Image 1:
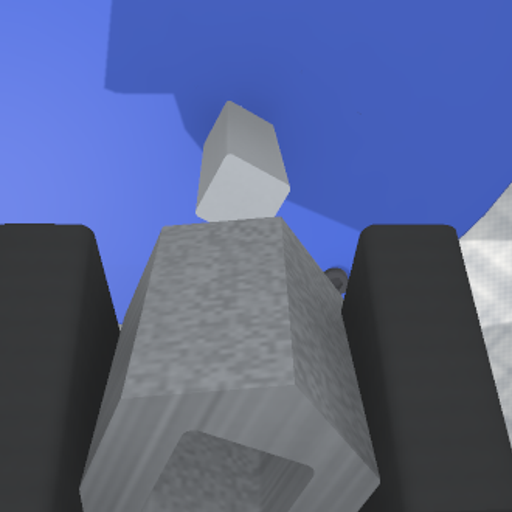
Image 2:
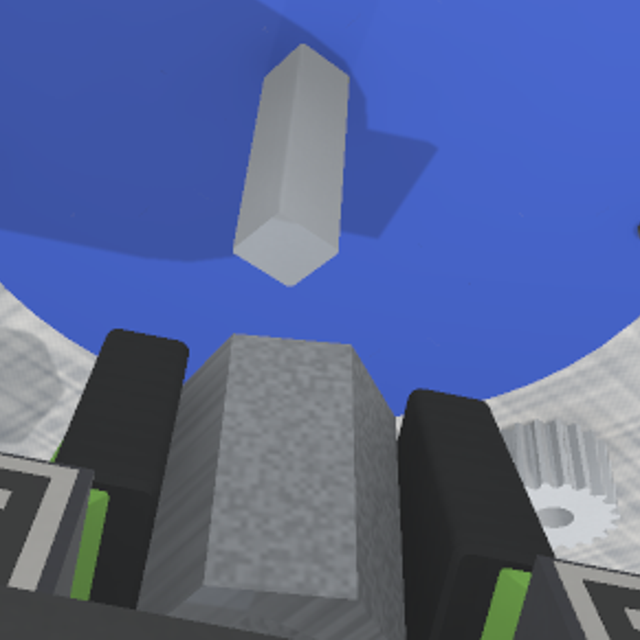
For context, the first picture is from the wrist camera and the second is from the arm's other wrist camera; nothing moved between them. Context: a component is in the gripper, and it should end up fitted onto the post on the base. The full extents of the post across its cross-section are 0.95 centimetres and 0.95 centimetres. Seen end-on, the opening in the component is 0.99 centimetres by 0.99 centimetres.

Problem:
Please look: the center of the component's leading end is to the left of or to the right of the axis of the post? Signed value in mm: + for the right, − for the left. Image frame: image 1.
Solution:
-1.5
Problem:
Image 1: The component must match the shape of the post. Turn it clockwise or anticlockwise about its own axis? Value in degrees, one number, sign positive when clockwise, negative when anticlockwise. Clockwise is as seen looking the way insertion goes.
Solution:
5
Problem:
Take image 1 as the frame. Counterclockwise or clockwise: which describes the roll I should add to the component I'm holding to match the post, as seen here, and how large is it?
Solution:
Clockwise, 5°.
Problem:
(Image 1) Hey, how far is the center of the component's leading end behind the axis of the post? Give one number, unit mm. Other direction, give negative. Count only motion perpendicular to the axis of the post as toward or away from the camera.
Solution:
3.2
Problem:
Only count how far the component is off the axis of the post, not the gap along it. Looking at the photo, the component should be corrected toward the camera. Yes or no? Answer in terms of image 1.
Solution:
Yes
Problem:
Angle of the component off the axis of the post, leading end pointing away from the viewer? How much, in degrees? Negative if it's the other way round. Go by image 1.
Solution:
-6
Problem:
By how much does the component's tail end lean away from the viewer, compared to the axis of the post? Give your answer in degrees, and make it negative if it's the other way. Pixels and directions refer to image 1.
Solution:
6
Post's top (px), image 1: (242, 200)
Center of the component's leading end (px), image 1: (233, 304)
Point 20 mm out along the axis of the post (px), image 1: (246, 263)
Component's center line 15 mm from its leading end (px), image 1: (229, 404)
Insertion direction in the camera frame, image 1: [-0.07, -0.46, 0.89]
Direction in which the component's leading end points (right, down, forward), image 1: [-0.03, -0.55, 0.84]
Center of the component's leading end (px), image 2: (283, 404)
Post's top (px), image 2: (285, 251)
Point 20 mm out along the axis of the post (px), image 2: (267, 394)
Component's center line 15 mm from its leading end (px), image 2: (276, 546)
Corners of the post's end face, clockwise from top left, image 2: (230, 251), (279, 211), (340, 251), (290, 288)
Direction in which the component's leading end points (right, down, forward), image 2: [0.05, -0.53, 0.84]
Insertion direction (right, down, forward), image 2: [0.10, -0.61, 0.79]
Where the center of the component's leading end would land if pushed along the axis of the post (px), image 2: (301, 235)
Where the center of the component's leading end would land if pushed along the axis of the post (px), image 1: (232, 224)
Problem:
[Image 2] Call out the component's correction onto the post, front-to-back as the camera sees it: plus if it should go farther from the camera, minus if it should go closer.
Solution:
+3.1 mm
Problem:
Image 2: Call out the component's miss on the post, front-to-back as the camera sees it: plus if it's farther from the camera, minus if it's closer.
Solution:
-3.1 mm
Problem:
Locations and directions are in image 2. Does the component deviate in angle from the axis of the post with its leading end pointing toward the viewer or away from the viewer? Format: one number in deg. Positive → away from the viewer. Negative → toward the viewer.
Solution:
6
